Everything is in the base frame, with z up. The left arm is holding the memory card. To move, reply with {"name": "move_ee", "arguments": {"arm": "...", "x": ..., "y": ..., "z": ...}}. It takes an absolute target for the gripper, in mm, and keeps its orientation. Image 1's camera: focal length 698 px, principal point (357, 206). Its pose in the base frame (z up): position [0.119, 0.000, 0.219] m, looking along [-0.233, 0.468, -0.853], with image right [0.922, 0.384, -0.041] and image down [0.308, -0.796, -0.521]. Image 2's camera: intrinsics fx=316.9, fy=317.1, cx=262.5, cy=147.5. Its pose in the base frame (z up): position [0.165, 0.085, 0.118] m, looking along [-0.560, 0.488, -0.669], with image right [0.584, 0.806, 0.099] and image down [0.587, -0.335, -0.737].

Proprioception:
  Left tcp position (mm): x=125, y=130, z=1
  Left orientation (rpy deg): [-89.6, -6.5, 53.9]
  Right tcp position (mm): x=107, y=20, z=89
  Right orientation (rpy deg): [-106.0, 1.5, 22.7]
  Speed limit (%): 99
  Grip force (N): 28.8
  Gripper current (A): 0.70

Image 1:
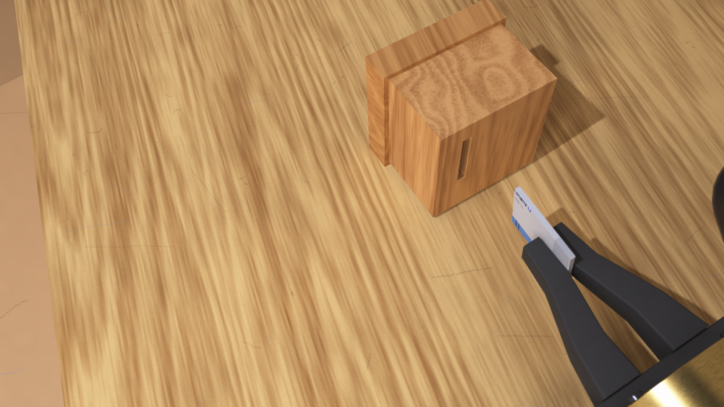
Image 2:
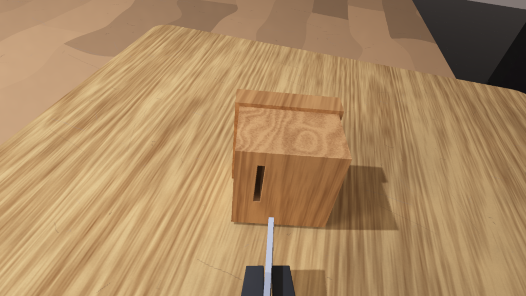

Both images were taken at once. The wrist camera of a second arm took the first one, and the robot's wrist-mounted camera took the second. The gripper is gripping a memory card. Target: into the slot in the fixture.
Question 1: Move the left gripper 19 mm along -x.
{"name": "move_ee", "arguments": {"arm": "left", "x": 106, "y": 130, "z": 1}}
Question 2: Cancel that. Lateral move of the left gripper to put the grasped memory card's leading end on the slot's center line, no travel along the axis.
{"name": "move_ee", "arguments": {"arm": "left", "x": 122, "y": 125, "z": 5}}
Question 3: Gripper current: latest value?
0.70 A
